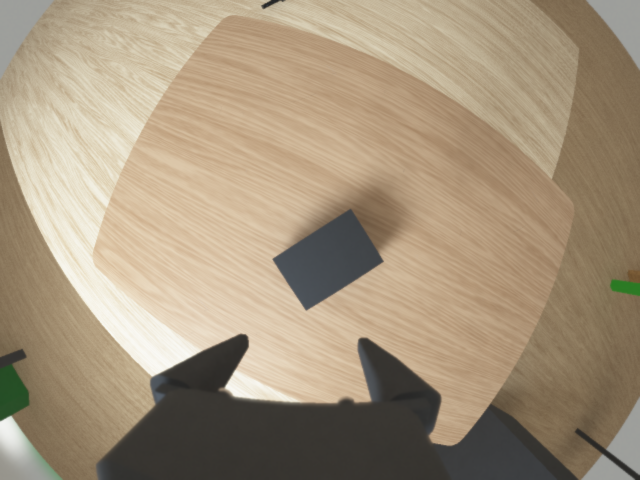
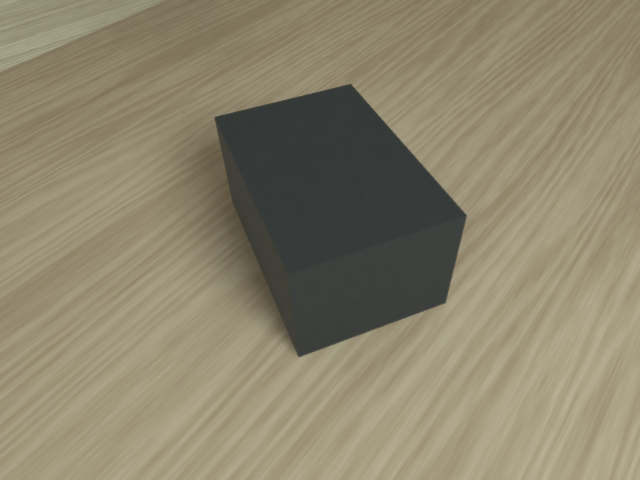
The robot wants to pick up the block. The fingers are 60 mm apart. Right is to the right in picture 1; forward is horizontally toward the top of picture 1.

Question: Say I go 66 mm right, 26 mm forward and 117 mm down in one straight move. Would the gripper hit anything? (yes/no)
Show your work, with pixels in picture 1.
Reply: Path of the gripper's tip: [302, 344] to [379, 269]
Height above the table: 131 mm to 14 mm
After 106 mm, a finger hits the block at [334, 283].
Answer: yes
